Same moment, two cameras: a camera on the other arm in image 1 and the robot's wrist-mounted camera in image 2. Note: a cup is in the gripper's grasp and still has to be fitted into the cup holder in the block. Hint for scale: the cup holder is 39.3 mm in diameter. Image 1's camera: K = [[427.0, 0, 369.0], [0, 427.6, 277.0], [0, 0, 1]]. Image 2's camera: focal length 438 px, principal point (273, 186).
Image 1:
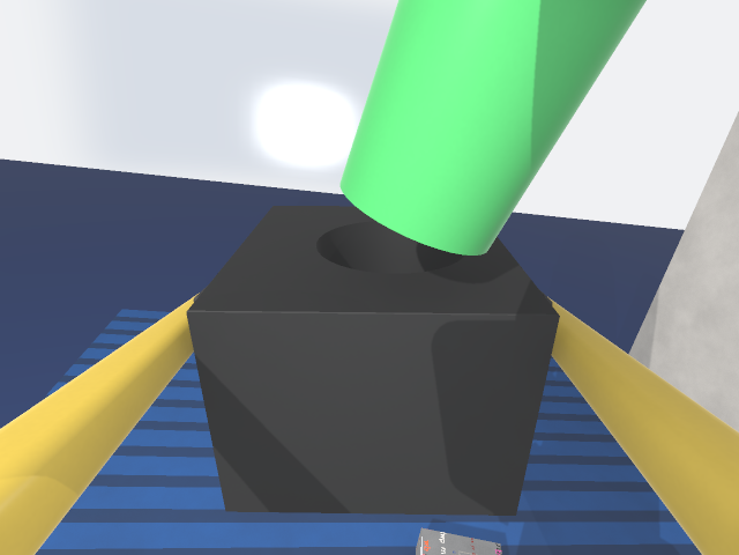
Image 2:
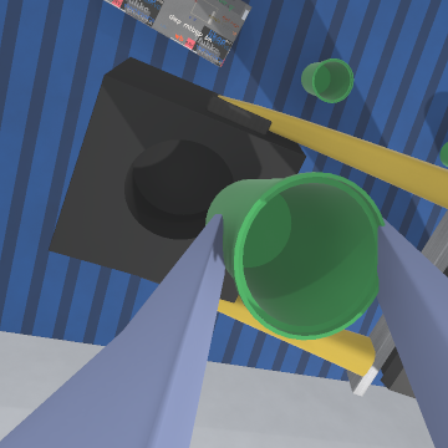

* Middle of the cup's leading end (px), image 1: (415, 212)
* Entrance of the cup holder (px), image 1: (391, 243)
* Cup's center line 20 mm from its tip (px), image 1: (463, 110)
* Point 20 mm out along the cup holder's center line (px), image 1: (393, 165)
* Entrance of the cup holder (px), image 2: (180, 192)
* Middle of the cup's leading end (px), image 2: (250, 224)
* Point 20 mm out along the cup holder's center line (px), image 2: (177, 216)
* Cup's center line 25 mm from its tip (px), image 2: (274, 236)
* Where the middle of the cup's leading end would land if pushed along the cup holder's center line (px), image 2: (246, 205)
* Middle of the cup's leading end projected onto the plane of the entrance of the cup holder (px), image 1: (411, 283)

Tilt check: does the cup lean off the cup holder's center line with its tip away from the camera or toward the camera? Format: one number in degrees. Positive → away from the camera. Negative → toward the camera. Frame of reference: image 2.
19

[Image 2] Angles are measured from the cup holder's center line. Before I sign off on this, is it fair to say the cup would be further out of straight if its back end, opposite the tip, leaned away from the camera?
No

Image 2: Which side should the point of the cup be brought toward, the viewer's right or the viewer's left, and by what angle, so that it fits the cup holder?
The viewer's right, 11°

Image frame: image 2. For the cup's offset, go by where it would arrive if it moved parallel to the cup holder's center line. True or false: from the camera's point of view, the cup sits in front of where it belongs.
False

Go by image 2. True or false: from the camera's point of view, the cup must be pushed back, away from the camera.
False

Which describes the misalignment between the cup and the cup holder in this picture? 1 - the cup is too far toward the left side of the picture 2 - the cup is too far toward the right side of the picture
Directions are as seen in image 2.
2

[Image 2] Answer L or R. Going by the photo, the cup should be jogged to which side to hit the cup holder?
L

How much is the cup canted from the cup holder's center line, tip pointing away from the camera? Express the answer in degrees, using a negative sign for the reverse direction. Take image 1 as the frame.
1

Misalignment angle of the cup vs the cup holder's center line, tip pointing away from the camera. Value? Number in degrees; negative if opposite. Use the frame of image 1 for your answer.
1

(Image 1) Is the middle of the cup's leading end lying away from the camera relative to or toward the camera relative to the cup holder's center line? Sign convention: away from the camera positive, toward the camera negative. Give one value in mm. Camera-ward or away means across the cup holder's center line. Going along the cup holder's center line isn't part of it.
-24.3

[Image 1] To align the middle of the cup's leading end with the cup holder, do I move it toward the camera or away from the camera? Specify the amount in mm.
24.3 mm away
